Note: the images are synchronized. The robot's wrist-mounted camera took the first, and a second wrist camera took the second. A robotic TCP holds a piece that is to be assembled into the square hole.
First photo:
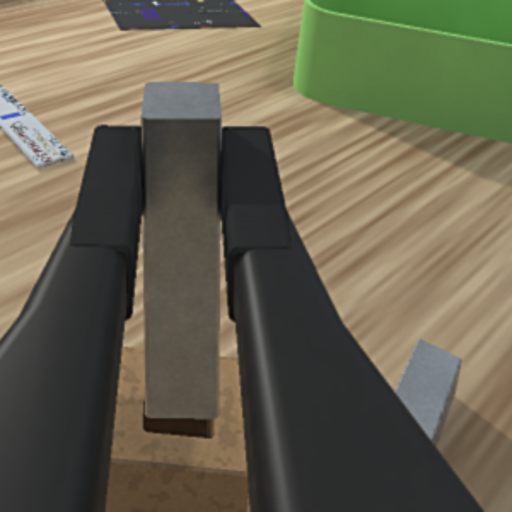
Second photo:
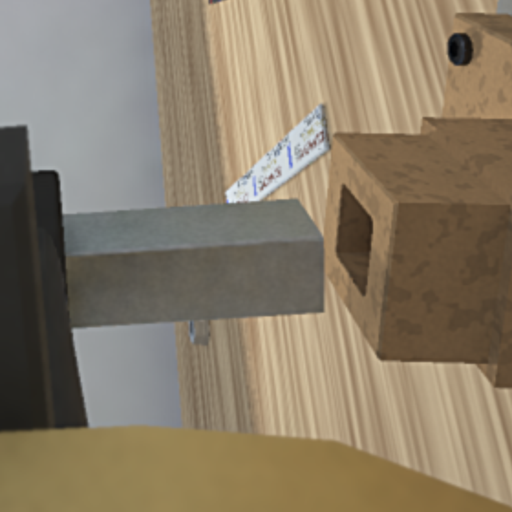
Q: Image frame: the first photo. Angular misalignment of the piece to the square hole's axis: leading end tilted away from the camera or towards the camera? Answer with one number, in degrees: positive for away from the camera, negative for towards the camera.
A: +1
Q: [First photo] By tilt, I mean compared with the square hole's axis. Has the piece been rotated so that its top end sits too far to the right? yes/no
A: no
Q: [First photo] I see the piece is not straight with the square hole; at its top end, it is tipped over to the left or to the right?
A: It is tipped to the left.
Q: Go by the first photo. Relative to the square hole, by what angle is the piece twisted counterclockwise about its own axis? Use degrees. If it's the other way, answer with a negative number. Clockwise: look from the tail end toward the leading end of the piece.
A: 0
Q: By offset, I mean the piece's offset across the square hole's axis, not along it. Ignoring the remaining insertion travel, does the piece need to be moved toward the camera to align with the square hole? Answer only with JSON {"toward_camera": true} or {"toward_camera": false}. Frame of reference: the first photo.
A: {"toward_camera": false}
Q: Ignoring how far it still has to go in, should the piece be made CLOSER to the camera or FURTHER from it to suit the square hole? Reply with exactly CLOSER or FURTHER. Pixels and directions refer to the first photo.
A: FURTHER
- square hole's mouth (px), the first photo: (179, 403)
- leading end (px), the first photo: (182, 387)
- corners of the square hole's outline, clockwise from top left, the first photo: (146, 371), (212, 378), (215, 438), (142, 431)
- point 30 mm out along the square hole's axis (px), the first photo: (197, 246)
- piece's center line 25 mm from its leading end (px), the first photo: (181, 249)
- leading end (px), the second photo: (310, 253)
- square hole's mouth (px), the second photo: (352, 238)
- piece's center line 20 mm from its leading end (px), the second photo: (165, 263)
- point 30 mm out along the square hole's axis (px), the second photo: (142, 232)
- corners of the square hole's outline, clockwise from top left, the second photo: (341, 181), (373, 220), (365, 298), (334, 253)
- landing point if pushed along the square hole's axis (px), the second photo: (364, 254)
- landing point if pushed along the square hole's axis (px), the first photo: (177, 425)
